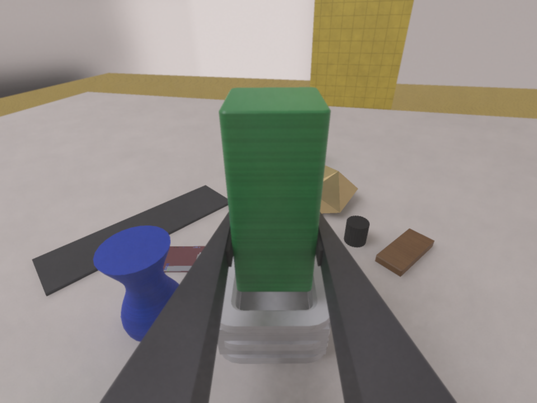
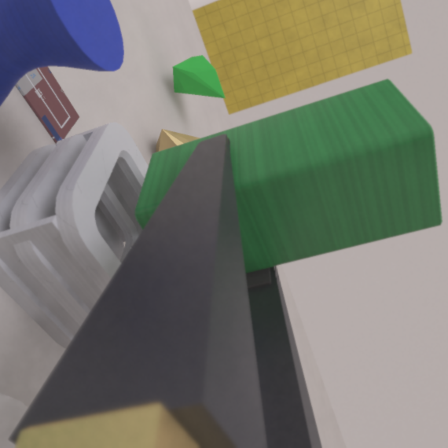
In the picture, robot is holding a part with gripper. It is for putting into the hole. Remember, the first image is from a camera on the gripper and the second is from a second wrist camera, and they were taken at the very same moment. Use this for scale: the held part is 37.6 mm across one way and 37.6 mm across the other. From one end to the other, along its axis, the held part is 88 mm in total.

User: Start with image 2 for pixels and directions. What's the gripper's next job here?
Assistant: It's lined up and straight, so guide it straight in.
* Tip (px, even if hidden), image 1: (273, 264)
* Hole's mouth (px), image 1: (273, 276)
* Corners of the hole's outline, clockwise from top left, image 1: (241, 252), (306, 251), (314, 307), (233, 308)
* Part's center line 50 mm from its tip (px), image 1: (274, 185)
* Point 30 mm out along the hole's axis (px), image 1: (273, 236)
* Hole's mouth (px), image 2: (139, 223)
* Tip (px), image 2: (166, 218)
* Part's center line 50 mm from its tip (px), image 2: (299, 181)
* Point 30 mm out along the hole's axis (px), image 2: (214, 202)
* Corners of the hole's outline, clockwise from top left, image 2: (125, 150), (170, 225), (155, 303), (95, 220)
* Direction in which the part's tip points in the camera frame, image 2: [-0.94, 0.28, 0.19]
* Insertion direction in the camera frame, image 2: [-0.94, 0.29, 0.20]
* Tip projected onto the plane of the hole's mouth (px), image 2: (138, 226)
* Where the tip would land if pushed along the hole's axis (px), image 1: (274, 278)

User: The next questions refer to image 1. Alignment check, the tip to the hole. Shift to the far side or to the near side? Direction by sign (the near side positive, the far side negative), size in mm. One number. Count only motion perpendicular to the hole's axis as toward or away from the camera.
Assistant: -2

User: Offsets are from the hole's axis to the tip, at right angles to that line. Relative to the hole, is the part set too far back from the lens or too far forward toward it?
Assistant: Too far forward toward the lens, 2 mm.
